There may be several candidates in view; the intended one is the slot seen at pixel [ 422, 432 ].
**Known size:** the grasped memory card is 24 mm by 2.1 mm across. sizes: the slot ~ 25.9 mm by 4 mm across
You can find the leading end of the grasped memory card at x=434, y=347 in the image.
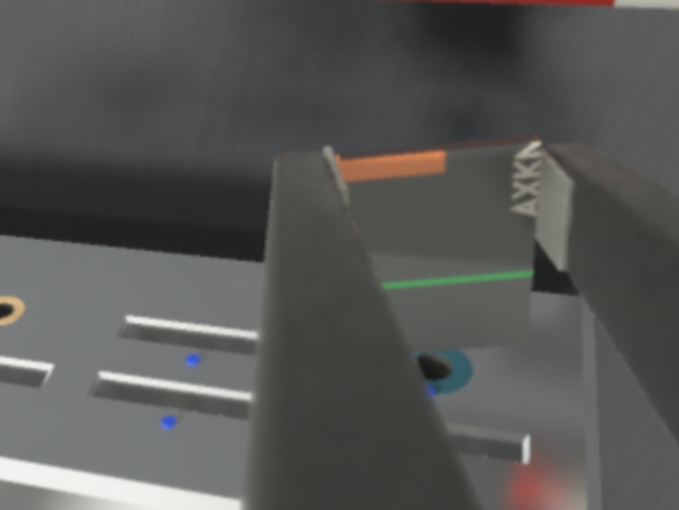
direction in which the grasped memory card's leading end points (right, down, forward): [0.14, 0.85, 0.51]
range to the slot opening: 16.1 cm
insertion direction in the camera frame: [0.12, 0.86, 0.50]
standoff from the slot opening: 9.8 mm
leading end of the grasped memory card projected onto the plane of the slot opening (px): x=432, y=400
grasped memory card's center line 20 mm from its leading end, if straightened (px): x=439, y=227
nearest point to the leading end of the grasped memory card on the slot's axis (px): x=424, y=379
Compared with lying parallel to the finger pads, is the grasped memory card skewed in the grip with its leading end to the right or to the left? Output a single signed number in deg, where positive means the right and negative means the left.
4
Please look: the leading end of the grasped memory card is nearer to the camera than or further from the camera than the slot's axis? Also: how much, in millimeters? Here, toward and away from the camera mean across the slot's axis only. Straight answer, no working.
further, 6.3 mm
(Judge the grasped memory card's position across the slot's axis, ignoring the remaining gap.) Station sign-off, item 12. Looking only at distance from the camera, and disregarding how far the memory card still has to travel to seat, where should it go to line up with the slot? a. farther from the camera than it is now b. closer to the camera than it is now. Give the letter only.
b
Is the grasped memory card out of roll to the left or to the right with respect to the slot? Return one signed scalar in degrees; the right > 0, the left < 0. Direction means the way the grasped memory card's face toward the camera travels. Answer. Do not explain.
17
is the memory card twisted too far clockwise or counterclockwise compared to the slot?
counterclockwise
